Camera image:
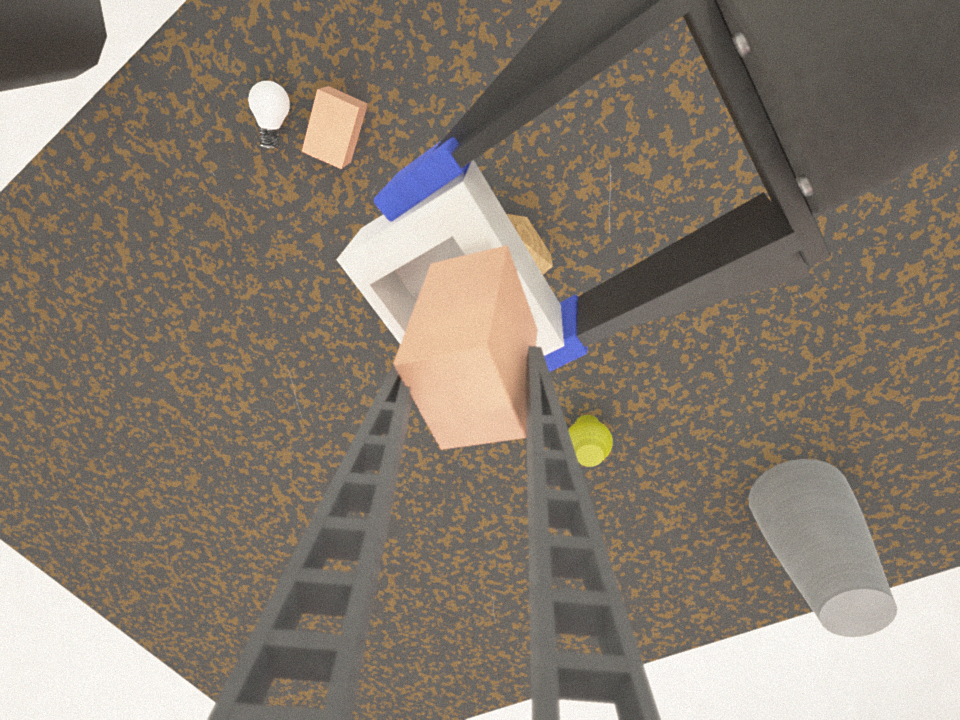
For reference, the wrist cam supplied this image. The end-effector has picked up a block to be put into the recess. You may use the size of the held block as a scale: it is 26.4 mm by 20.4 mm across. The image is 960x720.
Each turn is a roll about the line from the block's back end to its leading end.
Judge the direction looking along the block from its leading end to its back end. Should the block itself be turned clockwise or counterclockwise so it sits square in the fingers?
Counterclockwise
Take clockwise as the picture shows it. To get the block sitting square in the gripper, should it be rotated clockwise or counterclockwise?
Clockwise
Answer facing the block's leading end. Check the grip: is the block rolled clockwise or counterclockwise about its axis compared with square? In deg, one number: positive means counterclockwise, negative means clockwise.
-23.7
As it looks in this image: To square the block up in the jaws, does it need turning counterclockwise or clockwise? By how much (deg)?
Clockwise, 23.7°
